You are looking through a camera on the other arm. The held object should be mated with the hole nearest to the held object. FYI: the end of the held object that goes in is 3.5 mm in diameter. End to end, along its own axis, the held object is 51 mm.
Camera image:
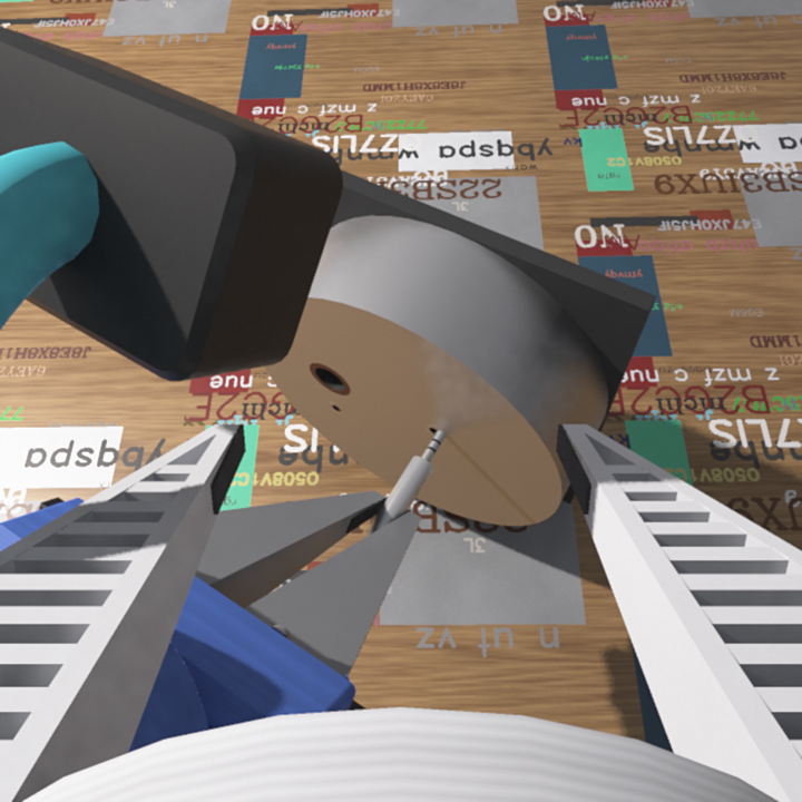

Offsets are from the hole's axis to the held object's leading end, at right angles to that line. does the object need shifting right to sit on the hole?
no
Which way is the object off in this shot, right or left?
It's off to the right.
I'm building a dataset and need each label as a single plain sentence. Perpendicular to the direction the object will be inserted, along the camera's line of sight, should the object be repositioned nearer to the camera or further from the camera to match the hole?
It should be repositioned further from the camera.
